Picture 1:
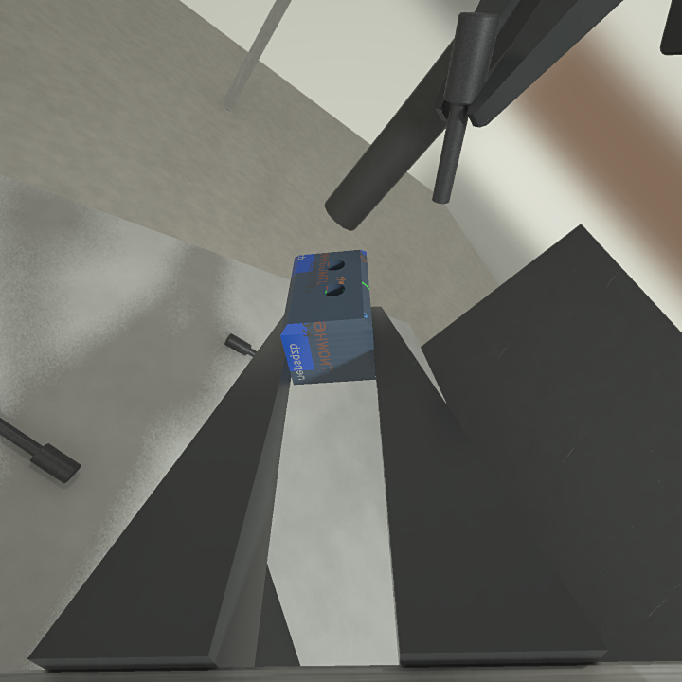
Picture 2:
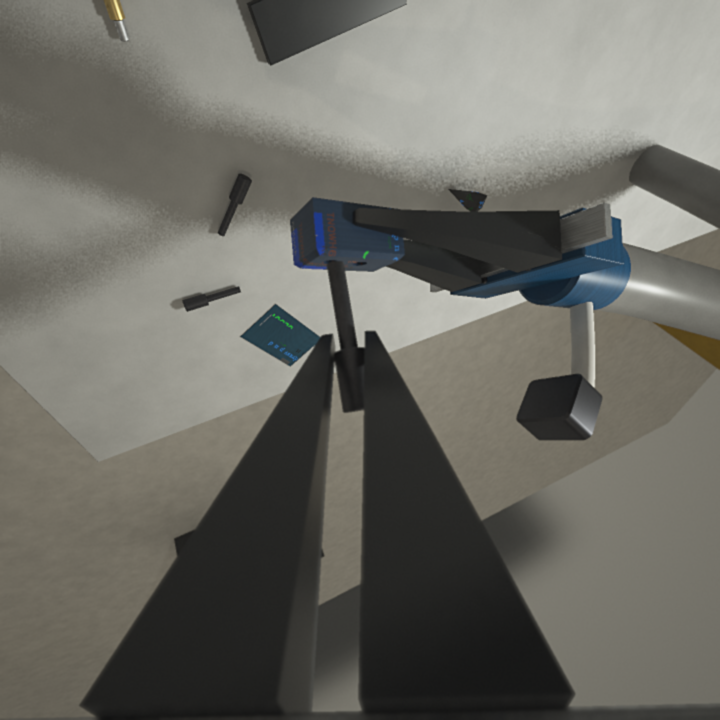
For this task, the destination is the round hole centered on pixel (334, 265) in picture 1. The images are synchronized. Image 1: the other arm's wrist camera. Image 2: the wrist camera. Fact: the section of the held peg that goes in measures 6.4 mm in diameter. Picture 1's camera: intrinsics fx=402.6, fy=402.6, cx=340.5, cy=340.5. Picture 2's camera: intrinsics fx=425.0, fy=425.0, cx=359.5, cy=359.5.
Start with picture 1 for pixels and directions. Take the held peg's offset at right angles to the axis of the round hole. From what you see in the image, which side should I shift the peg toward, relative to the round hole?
The left
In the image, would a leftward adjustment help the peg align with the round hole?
Yes
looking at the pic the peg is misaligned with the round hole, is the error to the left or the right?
to the right
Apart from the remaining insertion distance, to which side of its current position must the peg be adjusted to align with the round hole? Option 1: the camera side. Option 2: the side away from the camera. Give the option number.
1
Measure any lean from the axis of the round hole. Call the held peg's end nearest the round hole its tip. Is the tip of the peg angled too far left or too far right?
Too far left
